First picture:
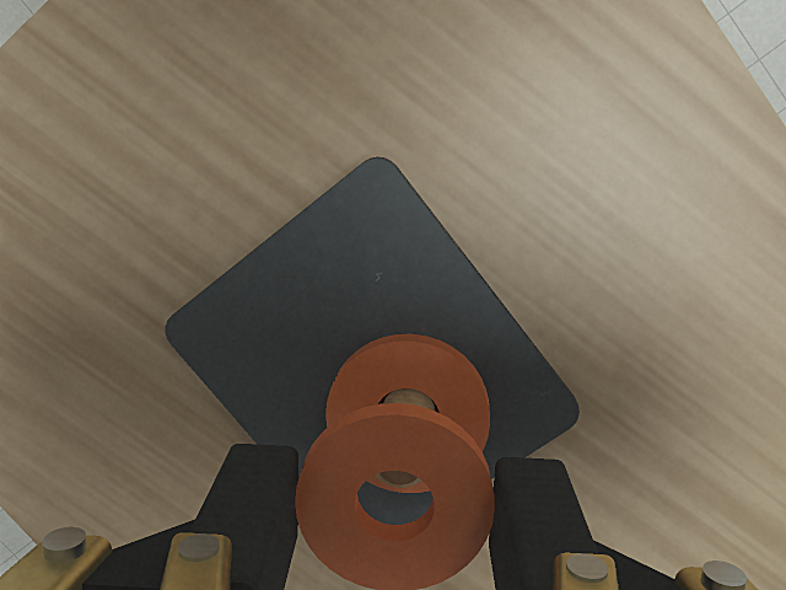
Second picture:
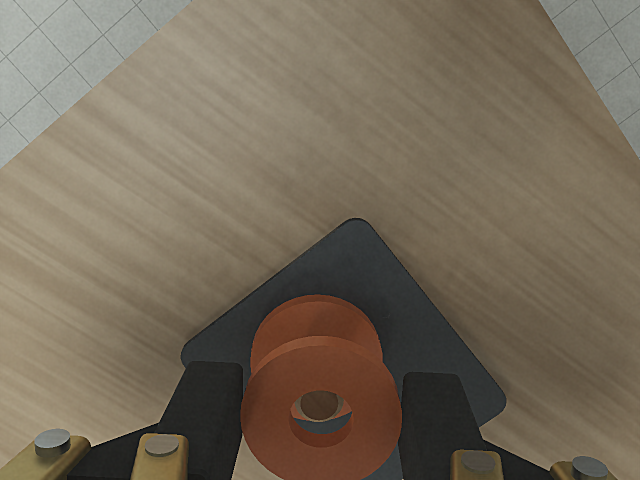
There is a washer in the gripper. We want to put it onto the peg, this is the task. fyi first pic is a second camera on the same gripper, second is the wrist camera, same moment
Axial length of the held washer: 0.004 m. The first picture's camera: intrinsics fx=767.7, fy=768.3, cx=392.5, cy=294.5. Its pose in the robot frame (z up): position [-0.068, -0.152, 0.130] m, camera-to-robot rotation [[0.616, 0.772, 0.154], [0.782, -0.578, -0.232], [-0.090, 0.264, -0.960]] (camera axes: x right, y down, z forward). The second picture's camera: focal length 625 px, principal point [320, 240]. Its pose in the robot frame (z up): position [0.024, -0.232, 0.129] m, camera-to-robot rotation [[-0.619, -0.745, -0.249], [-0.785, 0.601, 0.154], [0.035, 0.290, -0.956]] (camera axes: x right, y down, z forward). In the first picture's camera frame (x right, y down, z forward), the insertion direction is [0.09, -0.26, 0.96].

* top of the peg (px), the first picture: [399, 463]
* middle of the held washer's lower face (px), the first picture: [395, 491]
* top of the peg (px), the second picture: [319, 403]
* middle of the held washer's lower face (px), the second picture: [321, 406]
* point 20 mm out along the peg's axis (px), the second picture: [323, 470]
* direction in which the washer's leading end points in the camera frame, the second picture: [0.03, -0.28, 0.96]
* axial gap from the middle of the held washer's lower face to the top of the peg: 5 mm
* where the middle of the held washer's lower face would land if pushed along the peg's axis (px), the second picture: [320, 393]
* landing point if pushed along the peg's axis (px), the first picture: [397, 476]
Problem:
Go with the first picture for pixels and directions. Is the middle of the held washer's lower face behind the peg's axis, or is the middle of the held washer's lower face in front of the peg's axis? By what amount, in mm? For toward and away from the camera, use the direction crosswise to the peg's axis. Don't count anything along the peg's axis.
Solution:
2 mm behind
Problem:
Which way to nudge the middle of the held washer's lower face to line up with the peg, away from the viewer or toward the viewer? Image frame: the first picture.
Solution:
toward
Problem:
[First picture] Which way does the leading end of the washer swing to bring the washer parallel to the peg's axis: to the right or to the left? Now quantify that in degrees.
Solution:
4° right
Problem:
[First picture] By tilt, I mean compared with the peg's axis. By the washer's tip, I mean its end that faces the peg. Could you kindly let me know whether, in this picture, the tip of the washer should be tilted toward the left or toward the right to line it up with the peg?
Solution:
The tip should be tilted toward the right.
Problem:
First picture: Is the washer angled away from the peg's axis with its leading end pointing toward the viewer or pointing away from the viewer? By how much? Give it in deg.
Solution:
0°
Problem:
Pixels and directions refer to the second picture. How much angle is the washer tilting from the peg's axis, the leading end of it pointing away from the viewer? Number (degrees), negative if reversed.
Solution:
1
